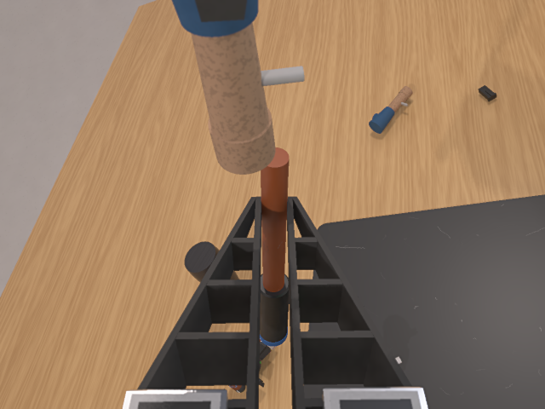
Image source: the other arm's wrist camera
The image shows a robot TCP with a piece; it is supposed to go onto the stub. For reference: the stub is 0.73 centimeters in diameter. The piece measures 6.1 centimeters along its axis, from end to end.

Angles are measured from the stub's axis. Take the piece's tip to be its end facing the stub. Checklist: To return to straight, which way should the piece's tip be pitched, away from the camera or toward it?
The tip should be pitched 4° toward the camera.

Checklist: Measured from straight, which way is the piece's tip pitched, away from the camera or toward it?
The tip is pitched 4° away from the camera.

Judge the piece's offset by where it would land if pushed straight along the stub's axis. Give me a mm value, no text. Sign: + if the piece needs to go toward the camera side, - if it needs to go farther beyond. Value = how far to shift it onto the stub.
-11.5

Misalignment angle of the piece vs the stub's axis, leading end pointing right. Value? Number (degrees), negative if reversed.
5

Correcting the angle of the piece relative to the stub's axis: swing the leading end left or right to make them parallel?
left

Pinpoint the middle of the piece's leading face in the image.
[246, 152]

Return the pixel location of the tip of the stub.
[274, 157]

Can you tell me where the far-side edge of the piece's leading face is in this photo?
[245, 131]

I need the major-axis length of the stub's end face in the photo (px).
29

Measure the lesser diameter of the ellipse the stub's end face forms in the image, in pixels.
20

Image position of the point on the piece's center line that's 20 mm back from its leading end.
[231, 79]

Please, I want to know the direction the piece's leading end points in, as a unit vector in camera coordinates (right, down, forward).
[0.08, 0.59, 0.80]

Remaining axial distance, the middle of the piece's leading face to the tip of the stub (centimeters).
1.26 cm

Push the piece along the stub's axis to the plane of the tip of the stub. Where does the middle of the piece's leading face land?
[248, 191]

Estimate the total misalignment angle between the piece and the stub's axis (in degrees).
7
